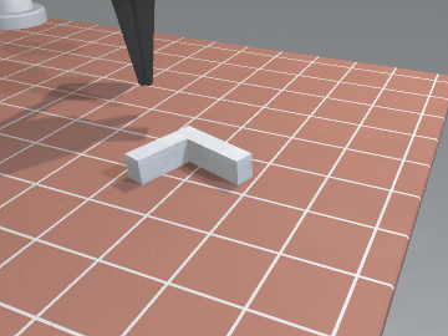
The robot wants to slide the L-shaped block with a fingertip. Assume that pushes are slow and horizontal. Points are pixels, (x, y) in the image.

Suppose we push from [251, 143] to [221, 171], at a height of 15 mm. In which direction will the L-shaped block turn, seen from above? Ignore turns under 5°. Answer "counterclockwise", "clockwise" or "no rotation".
clockwise
